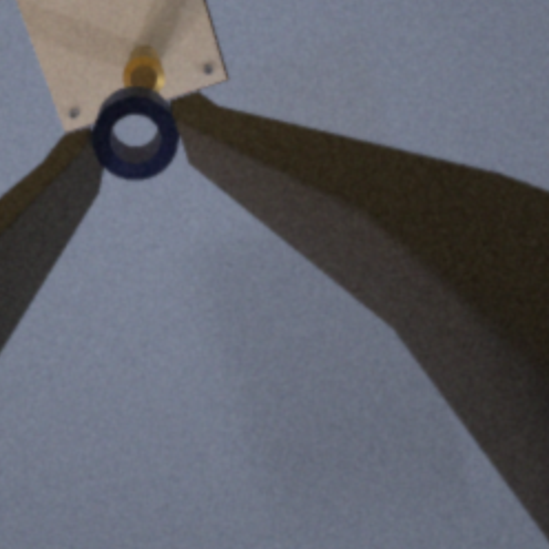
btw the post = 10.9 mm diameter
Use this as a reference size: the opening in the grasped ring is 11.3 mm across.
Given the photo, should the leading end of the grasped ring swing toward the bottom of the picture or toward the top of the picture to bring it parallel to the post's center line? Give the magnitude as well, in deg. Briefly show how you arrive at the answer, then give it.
Leading end at (135, 124)
10 mm back along its center line: (135, 134)
If it were straight, that would be at (134, 133)
The difference has a component of 1.8 px toward the bottom of the picture
At about 4.19 px/mm, that's 1.8 / 4.19 = 0.4 mm
Its back end leans asin(0.4 / 10) = 2° that way, so its leading end points toward the top of the picture
=> Down, 2°
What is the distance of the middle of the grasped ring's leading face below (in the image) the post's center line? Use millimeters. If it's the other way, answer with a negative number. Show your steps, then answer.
Leading end at (135, 124), post at (143, 78)
Gap along the axis ≈ 3.9 mm
Pushed straight on, it lands at (135, 121)
Its miss has a component of 43.0 px toward the bottom of the picture
Scale that way ≈ 3.88 px/mm
Offset = 43.0 / 3.88 = 11.1 mm
=> 11.1
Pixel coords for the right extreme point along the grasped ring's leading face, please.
(174, 124)
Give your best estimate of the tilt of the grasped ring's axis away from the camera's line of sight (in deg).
14°
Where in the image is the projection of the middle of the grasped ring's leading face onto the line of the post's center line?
(143, 80)
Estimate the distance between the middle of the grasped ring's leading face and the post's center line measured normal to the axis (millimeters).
11.3 mm
